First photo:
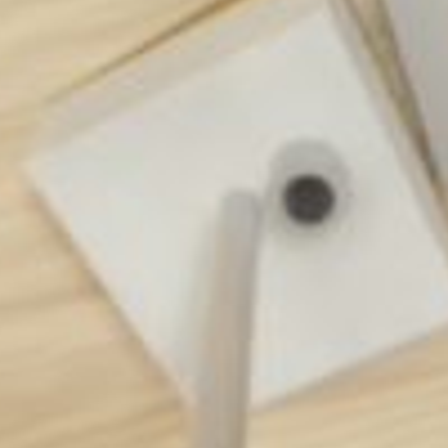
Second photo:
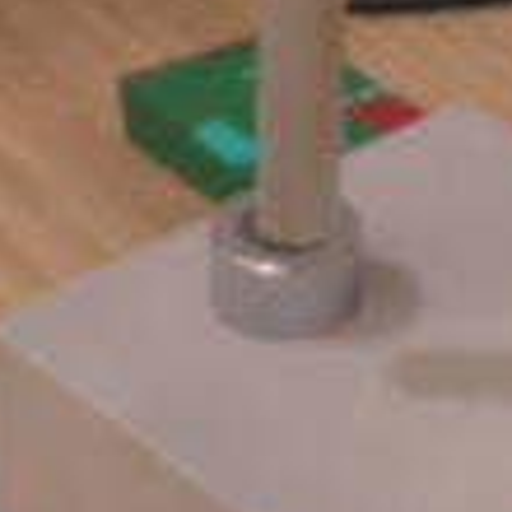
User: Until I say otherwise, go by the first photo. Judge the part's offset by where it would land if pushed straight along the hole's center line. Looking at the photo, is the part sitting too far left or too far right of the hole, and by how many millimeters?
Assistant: Too far left, 14 mm
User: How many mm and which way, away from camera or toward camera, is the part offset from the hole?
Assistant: 1 mm toward the camera.
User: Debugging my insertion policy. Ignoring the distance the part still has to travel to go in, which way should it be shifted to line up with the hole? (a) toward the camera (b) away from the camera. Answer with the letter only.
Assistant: b
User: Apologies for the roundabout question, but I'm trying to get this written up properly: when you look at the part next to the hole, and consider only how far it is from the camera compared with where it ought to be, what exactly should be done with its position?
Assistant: Move it farther from the camera
